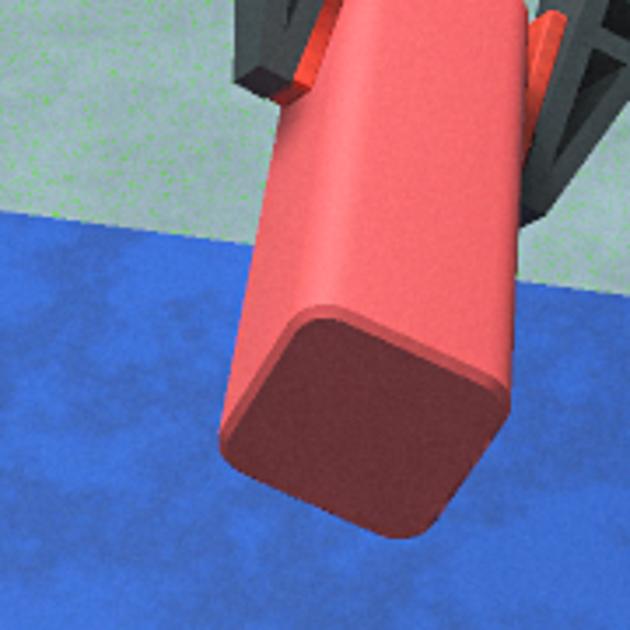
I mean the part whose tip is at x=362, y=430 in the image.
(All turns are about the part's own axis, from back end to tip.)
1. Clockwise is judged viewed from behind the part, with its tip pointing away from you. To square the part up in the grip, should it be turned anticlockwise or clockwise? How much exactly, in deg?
anticlockwise, 5.4°

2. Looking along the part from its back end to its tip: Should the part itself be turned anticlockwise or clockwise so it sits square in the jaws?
anticlockwise

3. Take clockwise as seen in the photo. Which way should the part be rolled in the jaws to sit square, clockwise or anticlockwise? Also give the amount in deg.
clockwise, 5.4°
